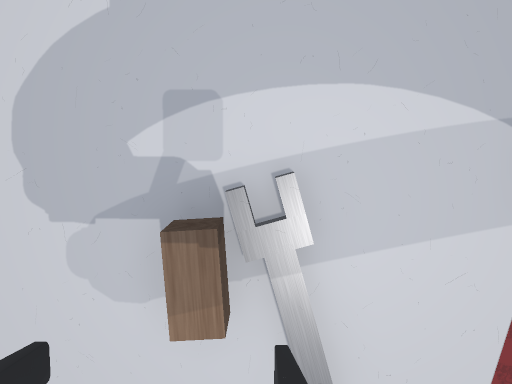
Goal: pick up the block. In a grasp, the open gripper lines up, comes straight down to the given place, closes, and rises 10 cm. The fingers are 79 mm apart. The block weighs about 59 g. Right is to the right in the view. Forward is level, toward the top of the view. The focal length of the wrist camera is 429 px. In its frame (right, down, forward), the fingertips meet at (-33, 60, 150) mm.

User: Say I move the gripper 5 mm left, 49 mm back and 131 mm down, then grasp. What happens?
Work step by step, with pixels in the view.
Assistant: Open fingertips: (143, 330) and (261, 332)
Their height above the table: 21 mm
Way in: clear.
The fingers overlap it by 20 mm from their tips.
Width at the pads: 34 mm
Once gripped, the pads press on it head-on.
Weight: about 59 g
Center of mass: (198, 275), 34 mm horizontally from the middle of where it's gripped
The pads can hold that.
Answer: It's held firmly, and lifts cleanly.

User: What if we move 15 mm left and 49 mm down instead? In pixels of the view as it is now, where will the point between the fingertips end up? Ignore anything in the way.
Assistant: (154, 308)

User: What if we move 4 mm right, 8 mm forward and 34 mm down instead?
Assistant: (188, 304)

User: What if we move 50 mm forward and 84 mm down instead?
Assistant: (196, 192)

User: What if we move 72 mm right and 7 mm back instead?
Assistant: (367, 382)

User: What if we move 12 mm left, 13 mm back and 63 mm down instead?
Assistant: (167, 322)
